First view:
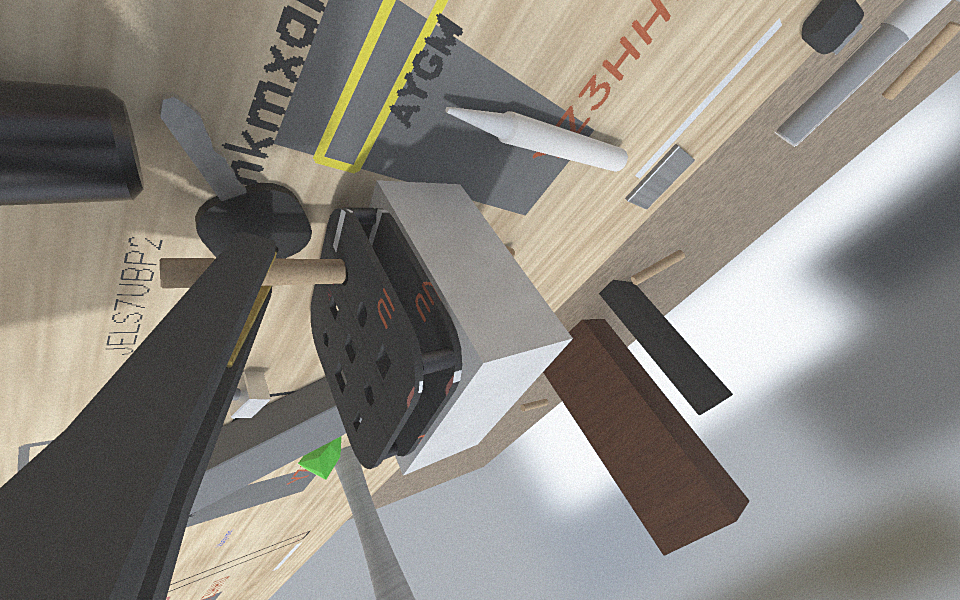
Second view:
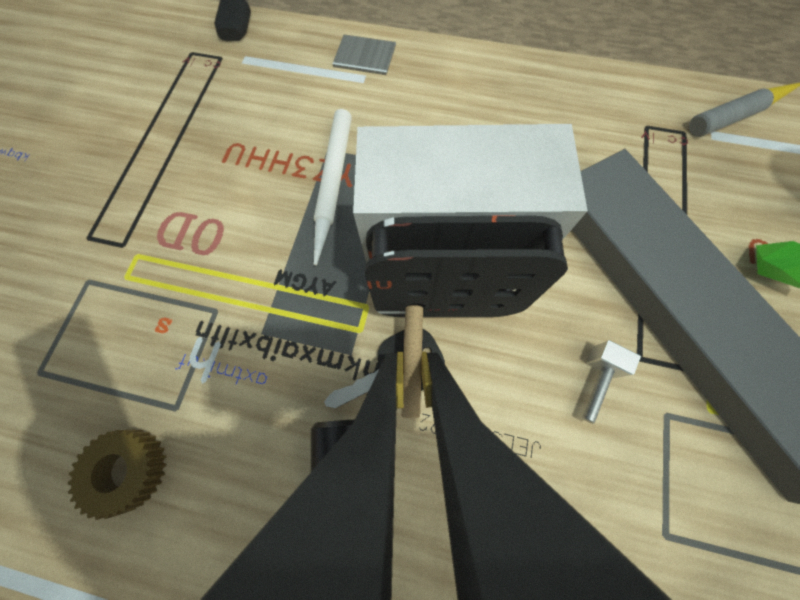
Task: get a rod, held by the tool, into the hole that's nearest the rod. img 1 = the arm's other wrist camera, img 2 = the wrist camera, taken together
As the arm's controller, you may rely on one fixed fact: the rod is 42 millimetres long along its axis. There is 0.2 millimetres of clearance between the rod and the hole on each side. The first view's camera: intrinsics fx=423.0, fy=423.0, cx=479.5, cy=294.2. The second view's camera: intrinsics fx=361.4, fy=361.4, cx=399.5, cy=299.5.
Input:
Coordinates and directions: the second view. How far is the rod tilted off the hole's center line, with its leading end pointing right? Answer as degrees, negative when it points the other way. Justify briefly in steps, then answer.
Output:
Leading end at [414, 307]
30 mm back along its center line: [411, 385]
If it were straight, that would be at [415, 384]
The difference has a component of 3.4 px left
At about 2.69 px/mm, that's 3.4 / 2.69 = 1.3 mm
Its back end leans asin(1.3 / 30) = 2° that way, so its leading end points right
Answer: 2

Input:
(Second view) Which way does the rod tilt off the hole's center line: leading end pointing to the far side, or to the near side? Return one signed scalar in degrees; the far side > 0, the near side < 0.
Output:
-4

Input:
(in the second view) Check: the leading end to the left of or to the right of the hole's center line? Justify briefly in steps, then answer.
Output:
Leading end at [414, 307], hole at [416, 306]
Gap along the axis ≈ 0.4 mm
Pushed straight in, it lands at [414, 306]
Its miss has a component of 2.1 px left
Scale that way ≈ 2.53 px/mm
Offset = 2.1 / 2.53 = 0.8 mm
Answer: Left
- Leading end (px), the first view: [342, 271]
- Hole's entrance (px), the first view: [343, 273]
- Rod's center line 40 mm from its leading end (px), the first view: [168, 273]
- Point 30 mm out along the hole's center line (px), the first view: [222, 284]
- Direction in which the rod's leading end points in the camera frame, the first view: [0.80, -0.04, 0.60]
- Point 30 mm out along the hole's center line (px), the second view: [417, 383]
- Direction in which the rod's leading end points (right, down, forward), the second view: [0.04, -0.97, 0.25]
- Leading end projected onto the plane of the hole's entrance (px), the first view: [343, 271]
